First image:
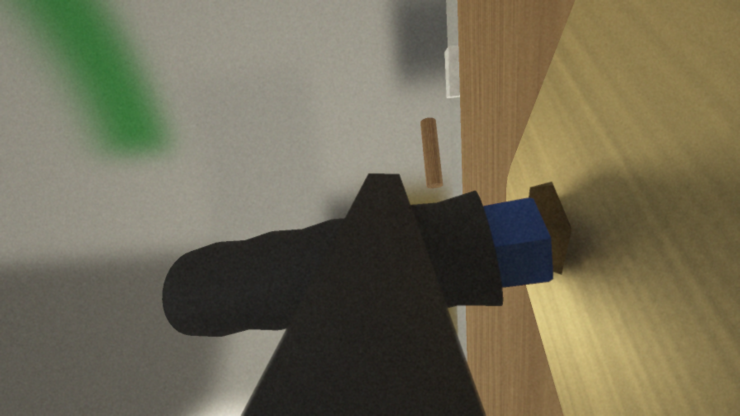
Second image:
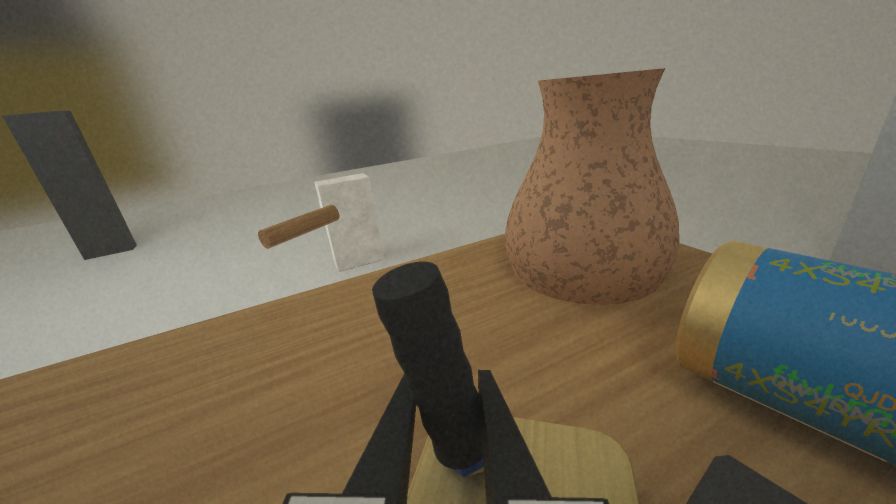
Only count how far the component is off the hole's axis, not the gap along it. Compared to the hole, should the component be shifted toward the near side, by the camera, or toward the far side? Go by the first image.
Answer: Toward the far side, 1 mm.
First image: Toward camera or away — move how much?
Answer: 1 mm away from the camera.
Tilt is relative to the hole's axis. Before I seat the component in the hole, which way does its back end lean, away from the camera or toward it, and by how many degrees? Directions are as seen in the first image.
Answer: Away from the camera, by 7 degrees.
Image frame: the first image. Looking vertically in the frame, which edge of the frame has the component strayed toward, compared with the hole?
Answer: The bottom edge
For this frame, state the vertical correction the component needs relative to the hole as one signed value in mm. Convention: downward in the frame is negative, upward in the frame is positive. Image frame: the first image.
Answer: +1 mm
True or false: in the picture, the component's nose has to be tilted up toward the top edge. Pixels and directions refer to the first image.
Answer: False
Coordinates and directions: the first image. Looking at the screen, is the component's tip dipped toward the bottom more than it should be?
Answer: No
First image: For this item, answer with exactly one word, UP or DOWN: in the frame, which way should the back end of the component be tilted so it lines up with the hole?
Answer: UP
